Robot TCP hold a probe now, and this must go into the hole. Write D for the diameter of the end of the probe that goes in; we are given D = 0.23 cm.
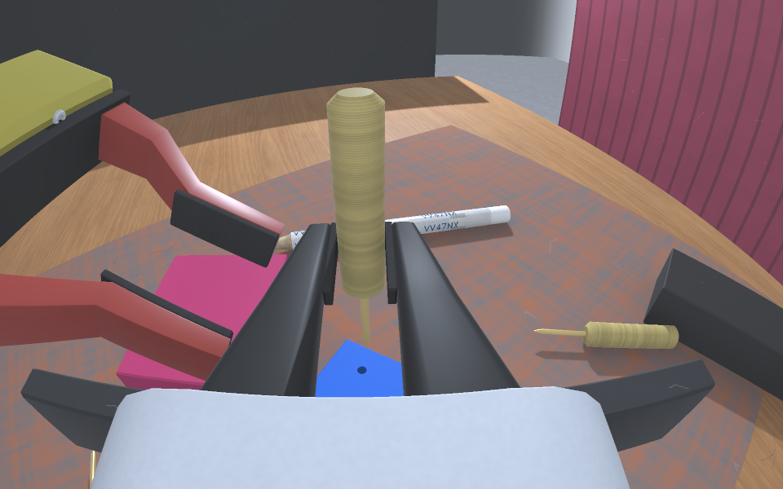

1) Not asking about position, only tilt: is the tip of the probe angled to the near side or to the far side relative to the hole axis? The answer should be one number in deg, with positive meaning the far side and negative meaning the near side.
0

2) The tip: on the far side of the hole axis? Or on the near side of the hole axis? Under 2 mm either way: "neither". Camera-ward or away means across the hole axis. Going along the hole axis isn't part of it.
far side
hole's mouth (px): (362, 370)
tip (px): (366, 345)
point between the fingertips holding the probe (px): (361, 228)
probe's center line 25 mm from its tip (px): (363, 282)
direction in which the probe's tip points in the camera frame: [0.00, 0.80, 0.61]
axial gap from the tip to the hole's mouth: 8.5 mm
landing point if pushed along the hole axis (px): (367, 362)
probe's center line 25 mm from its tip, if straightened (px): (363, 282)
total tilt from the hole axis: 0 degrees
